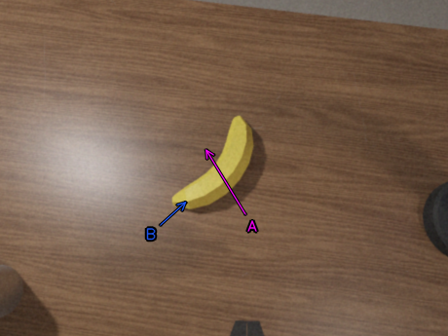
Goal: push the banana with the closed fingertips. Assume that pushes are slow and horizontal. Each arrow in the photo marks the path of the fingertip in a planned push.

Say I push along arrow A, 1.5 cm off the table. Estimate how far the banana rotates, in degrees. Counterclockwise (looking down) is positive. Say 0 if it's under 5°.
-40
